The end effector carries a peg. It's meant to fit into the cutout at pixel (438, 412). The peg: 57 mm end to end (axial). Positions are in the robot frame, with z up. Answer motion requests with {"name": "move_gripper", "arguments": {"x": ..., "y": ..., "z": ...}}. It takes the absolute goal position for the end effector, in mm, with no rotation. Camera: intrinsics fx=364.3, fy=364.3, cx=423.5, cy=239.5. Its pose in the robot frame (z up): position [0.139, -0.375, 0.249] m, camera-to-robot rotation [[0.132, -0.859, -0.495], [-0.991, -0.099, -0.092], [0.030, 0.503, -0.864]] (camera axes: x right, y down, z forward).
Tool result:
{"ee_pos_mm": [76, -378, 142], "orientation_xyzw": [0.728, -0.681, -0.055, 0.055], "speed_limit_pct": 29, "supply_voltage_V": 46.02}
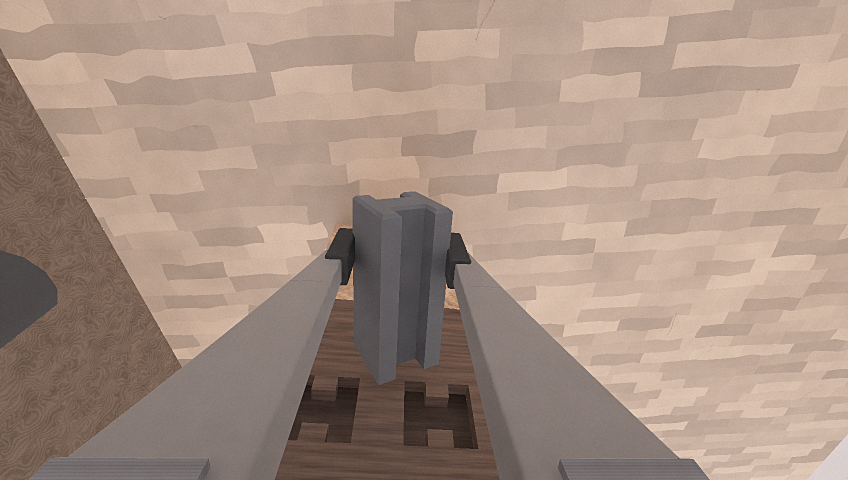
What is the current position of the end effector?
[76, -378, 142]
